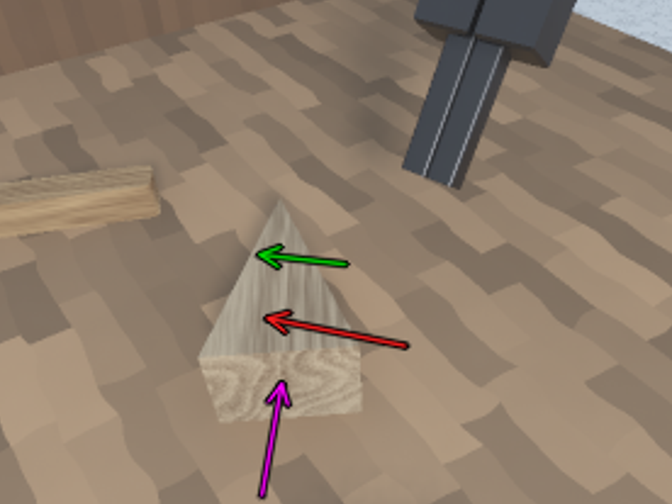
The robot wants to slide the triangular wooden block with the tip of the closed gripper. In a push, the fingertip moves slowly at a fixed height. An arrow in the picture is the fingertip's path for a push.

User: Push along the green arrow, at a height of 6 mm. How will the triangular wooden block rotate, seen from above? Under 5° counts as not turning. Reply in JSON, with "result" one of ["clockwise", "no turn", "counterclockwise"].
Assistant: {"result": "counterclockwise"}
